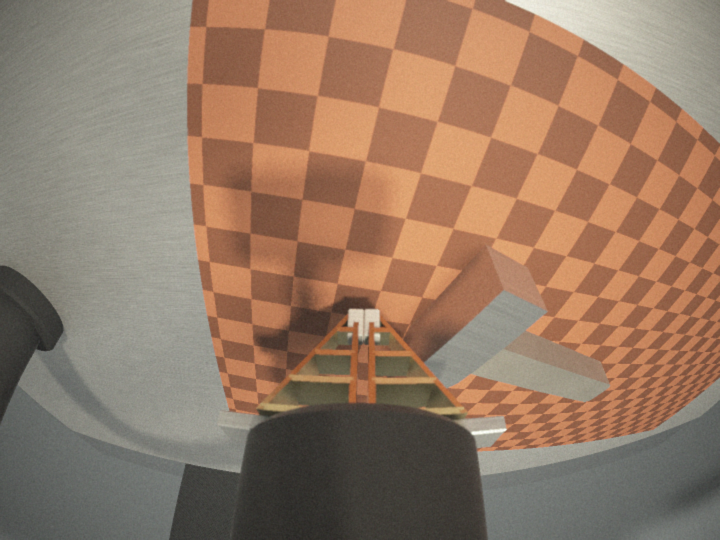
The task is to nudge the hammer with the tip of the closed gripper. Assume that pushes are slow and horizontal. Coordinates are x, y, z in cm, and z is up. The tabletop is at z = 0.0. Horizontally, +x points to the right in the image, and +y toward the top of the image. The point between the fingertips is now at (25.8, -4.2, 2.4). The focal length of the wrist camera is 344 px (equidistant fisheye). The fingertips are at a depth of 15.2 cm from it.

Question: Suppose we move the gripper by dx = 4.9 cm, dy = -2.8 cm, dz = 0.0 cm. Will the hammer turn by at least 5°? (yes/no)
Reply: no
